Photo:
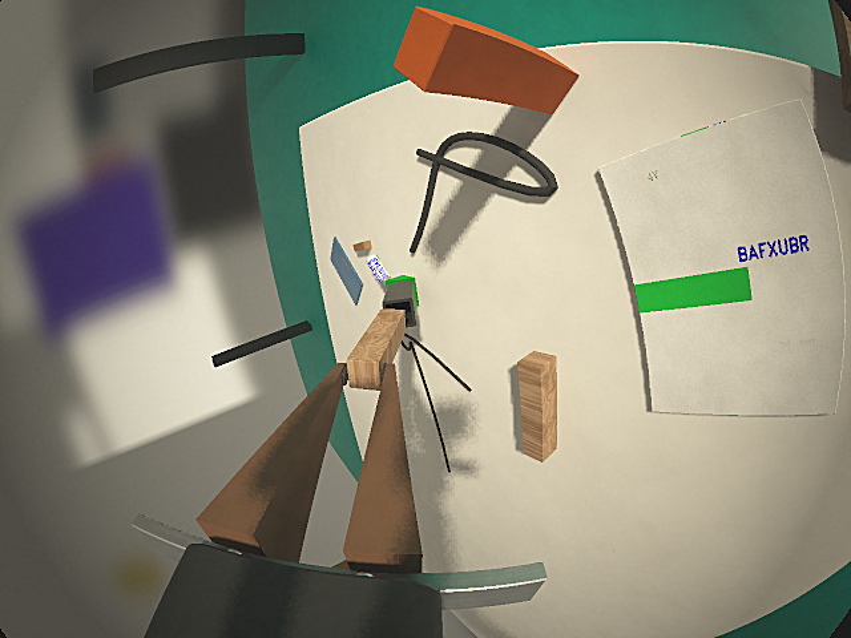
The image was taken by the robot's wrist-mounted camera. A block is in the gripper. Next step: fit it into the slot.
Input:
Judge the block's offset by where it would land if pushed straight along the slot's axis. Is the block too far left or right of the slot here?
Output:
left
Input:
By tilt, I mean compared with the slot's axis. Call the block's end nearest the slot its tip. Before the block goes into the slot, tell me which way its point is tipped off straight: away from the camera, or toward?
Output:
Toward
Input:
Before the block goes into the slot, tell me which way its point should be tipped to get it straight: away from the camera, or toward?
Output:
Away
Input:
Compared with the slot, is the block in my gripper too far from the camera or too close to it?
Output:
It's too far from the camera.
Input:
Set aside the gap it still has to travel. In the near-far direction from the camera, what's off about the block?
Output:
It's too far from the camera.
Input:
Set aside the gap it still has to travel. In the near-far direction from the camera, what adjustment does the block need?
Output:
Move it nearer the camera.
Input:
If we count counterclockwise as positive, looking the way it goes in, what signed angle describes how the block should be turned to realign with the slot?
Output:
8°
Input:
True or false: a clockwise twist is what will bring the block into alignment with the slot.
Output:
False
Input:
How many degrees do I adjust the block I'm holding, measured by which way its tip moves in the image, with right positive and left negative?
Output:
-8°
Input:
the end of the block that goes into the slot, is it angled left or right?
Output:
right
